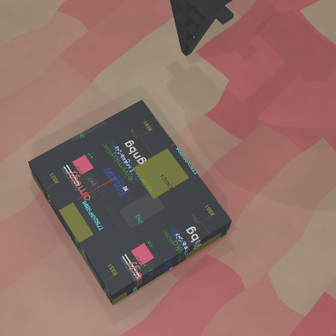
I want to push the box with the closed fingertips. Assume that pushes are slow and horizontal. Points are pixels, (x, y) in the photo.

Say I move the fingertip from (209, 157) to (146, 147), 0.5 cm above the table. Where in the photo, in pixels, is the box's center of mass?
(127, 197)

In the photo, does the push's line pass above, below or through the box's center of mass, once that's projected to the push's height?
Above it

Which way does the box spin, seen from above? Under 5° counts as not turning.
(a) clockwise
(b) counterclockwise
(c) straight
b
